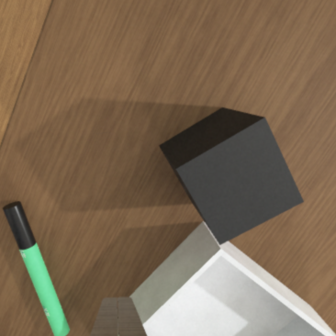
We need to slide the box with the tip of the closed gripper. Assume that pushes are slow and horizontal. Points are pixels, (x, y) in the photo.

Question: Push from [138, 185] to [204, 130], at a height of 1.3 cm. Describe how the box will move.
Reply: It slides, and turns clockwise by about 55° (seen from above).
